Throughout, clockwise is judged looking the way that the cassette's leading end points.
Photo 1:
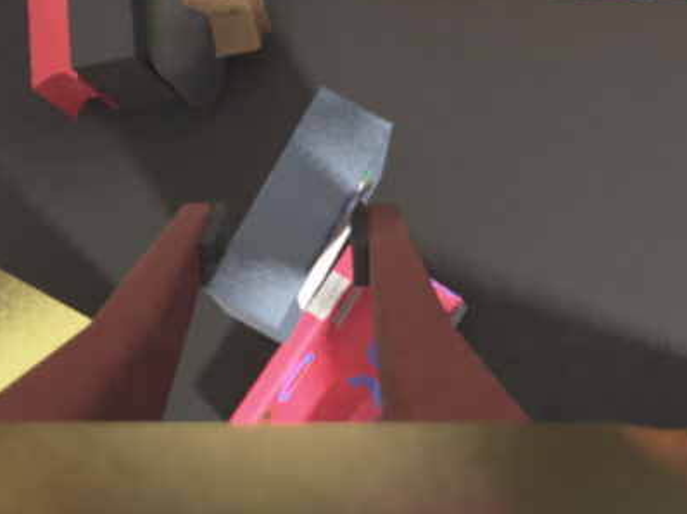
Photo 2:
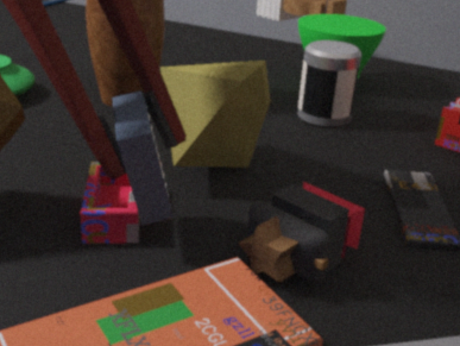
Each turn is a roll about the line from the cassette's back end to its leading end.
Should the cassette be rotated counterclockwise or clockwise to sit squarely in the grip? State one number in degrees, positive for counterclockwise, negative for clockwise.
29
